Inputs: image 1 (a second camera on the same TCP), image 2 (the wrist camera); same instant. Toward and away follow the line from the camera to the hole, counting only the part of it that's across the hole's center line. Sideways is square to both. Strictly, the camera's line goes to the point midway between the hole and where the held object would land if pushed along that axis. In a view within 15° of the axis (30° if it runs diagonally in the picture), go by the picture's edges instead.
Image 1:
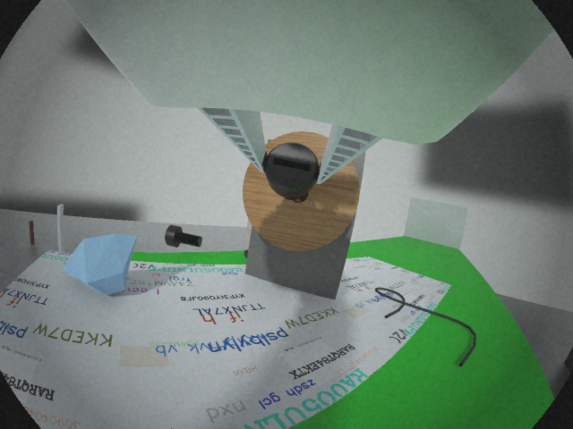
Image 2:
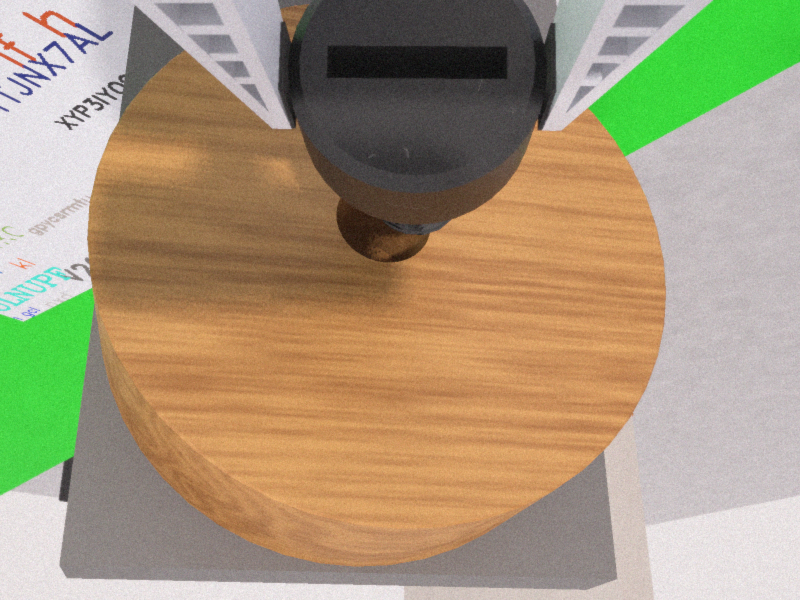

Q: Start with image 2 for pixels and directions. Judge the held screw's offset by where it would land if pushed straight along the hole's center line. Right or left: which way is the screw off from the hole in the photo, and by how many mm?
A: Right, 3.7 mm

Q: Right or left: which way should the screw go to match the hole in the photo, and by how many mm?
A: Left, 3.7 mm

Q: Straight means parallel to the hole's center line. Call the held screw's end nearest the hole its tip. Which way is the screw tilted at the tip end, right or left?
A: Right

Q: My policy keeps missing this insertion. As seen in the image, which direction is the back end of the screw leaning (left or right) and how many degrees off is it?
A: Left, 7 degrees

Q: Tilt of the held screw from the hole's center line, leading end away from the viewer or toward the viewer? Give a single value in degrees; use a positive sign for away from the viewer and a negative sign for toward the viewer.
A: +19

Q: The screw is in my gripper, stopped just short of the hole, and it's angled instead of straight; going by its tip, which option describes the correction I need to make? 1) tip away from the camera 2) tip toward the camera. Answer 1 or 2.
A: 2

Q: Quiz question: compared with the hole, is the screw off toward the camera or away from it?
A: Away from it

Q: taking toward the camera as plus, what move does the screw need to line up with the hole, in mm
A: +1.5 mm
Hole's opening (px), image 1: (298, 192)
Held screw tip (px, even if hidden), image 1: (291, 190)
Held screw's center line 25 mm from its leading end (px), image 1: (291, 182)
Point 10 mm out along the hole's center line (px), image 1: (296, 191)
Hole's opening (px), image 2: (384, 219)
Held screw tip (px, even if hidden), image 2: (415, 190)
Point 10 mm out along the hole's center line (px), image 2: (394, 196)
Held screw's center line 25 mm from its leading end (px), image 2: (416, 150)
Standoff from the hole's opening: 13.0 mm
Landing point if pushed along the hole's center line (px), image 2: (401, 220)
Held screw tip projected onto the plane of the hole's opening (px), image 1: (294, 192)
